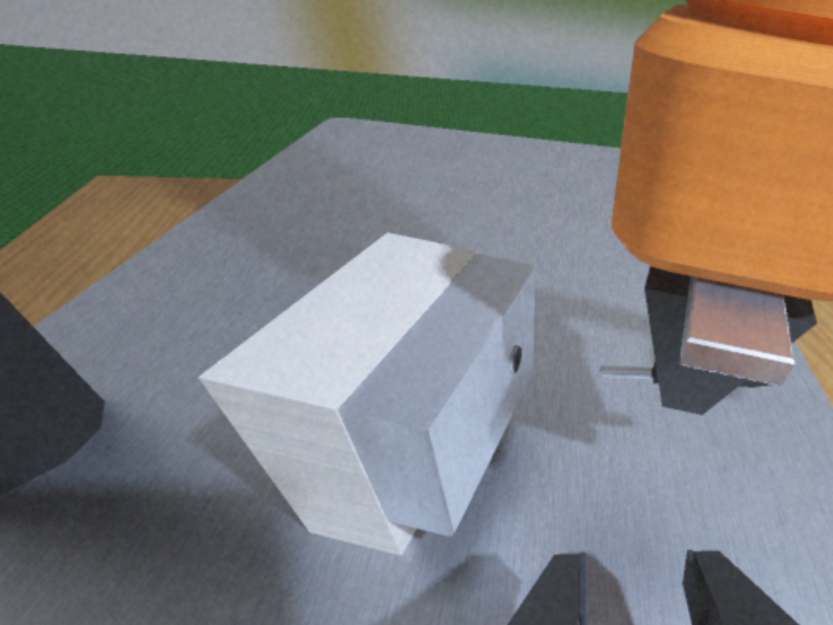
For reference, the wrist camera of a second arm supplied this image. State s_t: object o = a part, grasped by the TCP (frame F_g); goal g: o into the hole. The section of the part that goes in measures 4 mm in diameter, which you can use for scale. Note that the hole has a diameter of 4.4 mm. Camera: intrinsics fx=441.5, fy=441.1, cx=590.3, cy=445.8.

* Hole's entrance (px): (517, 359)
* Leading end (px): (600, 371)
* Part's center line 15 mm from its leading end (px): (644, 372)
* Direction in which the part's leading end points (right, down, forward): [-0.97, -0.07, 0.21]
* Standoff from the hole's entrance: 29.5 mm
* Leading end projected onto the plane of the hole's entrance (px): (517, 353)

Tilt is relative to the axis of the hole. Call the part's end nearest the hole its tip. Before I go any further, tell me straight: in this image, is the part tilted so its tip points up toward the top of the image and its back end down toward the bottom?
No

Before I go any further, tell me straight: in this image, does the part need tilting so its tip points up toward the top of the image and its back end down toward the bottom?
Yes

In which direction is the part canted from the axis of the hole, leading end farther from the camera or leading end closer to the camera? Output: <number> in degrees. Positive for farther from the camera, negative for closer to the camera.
7

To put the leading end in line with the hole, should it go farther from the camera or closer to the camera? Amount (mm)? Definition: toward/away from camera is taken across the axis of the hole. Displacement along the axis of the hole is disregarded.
Farther, 1.8 mm
